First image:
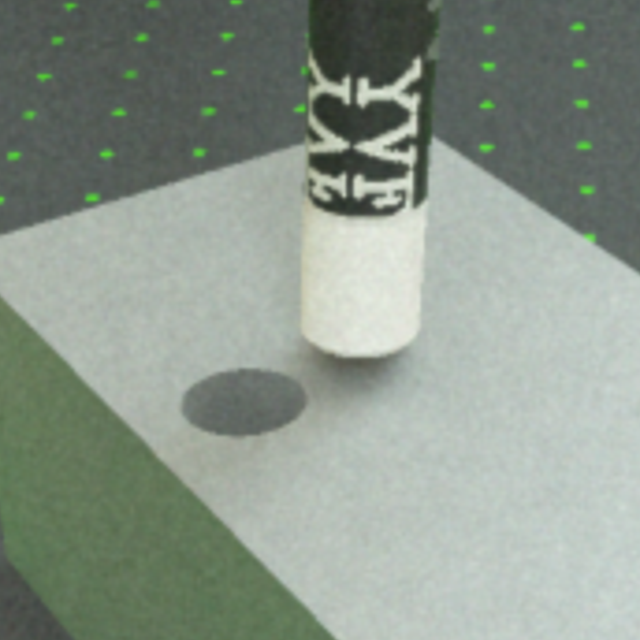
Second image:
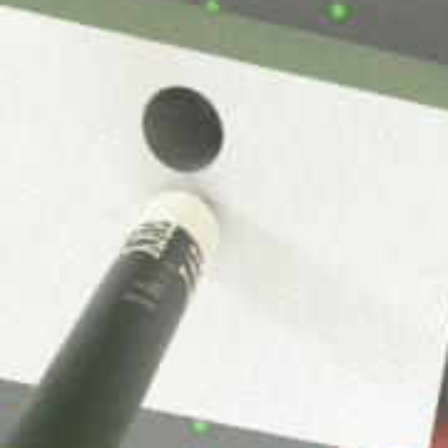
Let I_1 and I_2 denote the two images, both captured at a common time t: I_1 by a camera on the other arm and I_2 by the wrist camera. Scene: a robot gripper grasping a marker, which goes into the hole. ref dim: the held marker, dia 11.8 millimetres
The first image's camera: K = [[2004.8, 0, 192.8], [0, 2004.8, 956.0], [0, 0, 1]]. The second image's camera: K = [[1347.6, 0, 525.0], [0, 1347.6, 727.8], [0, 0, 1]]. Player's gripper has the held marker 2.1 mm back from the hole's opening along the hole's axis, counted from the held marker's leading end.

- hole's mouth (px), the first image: [243, 401]
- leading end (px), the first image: [358, 335]
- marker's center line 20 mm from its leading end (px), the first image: [368, 134]
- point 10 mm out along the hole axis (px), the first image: [238, 308]
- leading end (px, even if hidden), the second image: [181, 226]
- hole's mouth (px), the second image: [182, 130]
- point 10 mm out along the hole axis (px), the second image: [168, 143]
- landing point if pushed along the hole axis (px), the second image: [184, 223]
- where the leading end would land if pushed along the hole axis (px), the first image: [359, 354]

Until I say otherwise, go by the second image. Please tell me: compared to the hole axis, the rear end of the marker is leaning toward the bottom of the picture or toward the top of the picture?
down

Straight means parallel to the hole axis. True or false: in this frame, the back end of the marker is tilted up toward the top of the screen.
False

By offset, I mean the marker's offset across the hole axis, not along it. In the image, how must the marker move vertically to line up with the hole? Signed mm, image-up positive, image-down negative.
+14 mm

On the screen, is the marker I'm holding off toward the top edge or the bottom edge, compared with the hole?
bottom
